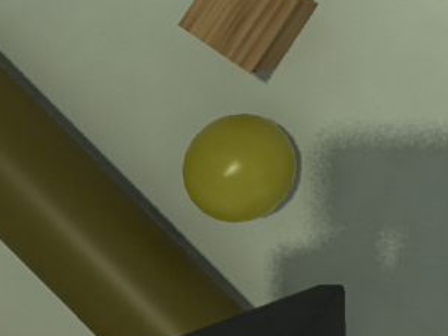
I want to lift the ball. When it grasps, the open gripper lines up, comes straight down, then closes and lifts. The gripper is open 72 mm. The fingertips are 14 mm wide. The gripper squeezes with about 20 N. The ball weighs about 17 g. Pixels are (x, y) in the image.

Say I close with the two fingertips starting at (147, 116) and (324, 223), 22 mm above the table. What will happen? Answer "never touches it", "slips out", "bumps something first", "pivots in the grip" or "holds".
holds
